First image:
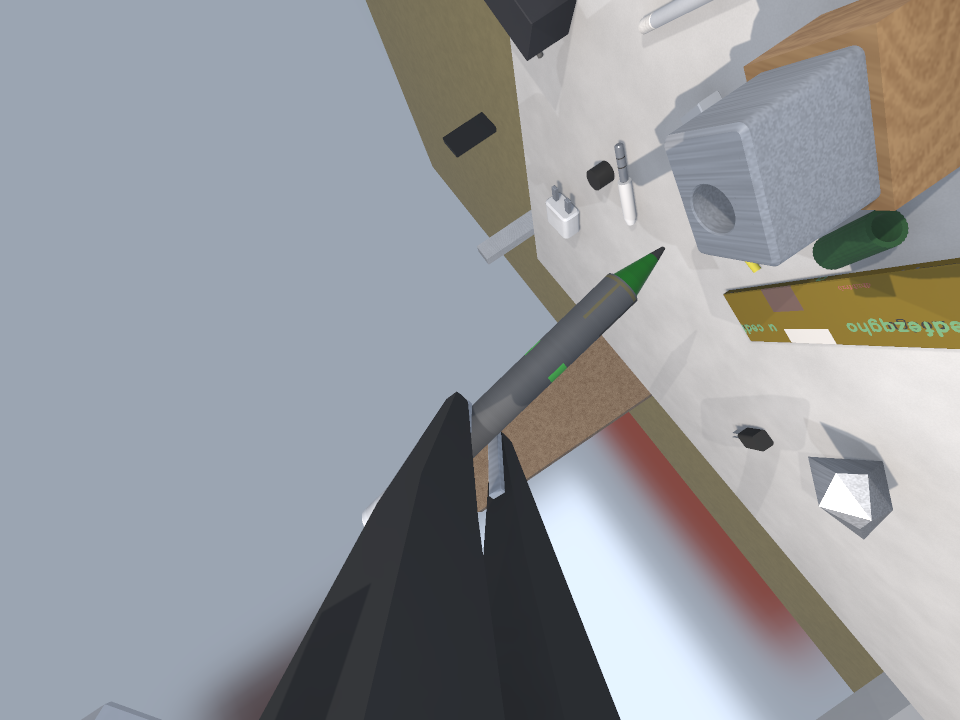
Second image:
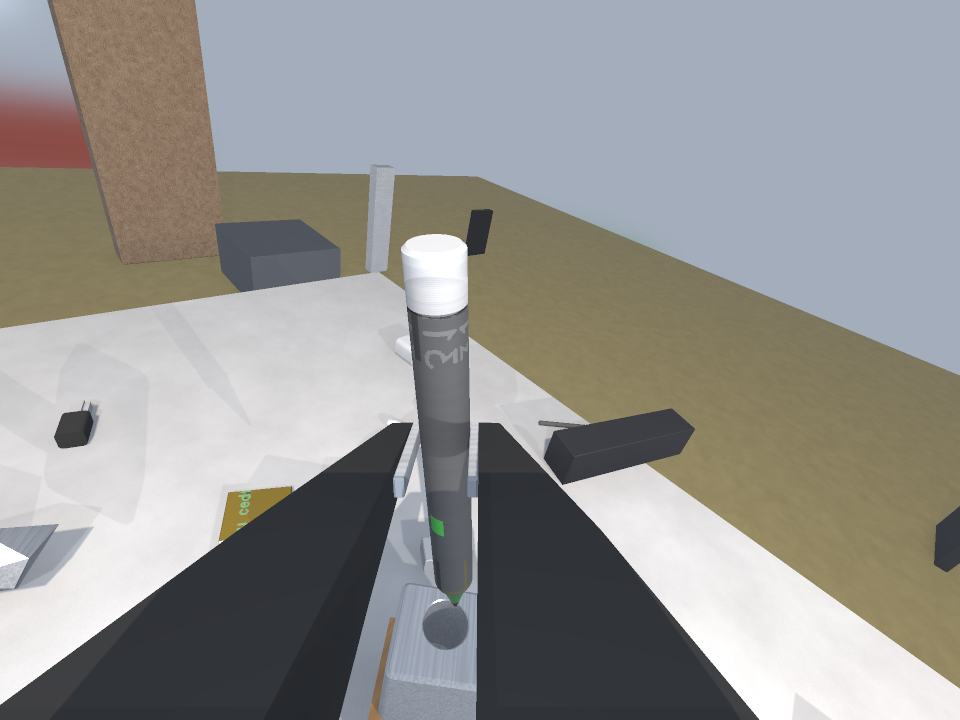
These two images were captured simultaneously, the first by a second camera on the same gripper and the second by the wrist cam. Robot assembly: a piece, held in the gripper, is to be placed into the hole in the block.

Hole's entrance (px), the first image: (711, 210)
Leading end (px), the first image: (663, 247)
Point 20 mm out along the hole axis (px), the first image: (666, 241)
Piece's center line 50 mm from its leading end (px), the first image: (560, 347)
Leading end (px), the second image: (455, 604)
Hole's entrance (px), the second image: (445, 623)
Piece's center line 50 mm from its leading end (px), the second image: (450, 524)
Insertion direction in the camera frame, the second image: [-0.19, 0.82, 0.54]
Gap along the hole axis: 24.4 mm
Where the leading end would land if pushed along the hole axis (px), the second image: (446, 635)
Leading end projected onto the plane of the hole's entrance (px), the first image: (720, 209)
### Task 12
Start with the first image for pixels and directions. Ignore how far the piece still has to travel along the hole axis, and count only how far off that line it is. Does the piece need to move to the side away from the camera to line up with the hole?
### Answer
Yes
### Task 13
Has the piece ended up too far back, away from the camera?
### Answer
No
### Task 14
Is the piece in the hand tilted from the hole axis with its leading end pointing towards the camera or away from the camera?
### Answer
Towards
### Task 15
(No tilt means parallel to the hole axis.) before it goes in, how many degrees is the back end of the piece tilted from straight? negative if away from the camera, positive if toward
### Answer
-4°
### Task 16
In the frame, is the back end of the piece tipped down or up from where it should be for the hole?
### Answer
down
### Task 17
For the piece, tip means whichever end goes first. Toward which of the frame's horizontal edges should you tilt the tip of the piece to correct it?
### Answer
Toward the bottom edge
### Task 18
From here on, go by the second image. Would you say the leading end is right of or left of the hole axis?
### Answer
Right
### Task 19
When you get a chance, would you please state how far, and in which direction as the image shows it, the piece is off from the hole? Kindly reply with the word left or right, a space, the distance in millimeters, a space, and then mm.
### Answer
right 1.6 mm
